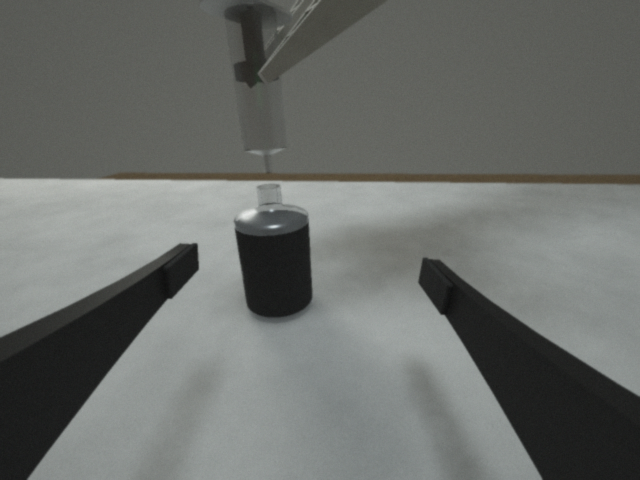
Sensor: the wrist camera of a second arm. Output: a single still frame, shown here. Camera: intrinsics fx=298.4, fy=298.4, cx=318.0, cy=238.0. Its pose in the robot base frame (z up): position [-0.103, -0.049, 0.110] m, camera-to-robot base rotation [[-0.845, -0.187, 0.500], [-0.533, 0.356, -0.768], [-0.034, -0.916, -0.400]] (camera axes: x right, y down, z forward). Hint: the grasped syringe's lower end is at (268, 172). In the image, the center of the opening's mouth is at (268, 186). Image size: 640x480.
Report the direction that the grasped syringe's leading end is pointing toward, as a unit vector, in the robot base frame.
[-0.05, 0.04, -1.00]
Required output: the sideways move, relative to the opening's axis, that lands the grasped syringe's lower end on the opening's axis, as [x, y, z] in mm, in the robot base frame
[-0.8, 2.0, 0.0]
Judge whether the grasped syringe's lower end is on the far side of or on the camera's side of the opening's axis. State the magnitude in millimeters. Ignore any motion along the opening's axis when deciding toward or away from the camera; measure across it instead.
Unclear from this view: somewhere between 2.0 mm to the camera's side and 8.0 mm to the far side. I'd look again from closer, or from another side.
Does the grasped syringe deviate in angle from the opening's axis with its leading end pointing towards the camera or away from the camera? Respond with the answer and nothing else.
towards
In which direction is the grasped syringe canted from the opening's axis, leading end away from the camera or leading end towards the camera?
towards
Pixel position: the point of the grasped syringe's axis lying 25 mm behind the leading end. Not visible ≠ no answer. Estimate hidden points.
(262, 121)
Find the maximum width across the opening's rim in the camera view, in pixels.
16
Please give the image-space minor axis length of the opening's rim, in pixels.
4
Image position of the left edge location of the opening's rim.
(260, 187)
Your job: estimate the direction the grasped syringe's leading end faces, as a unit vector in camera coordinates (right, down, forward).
[0.06, 0.94, 0.35]
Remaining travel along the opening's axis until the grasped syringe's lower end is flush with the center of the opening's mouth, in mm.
6.7 mm
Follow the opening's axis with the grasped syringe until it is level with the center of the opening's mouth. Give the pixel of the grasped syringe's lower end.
(269, 185)
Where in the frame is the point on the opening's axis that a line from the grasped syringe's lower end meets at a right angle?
(267, 173)
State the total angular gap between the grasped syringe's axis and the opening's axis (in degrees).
4
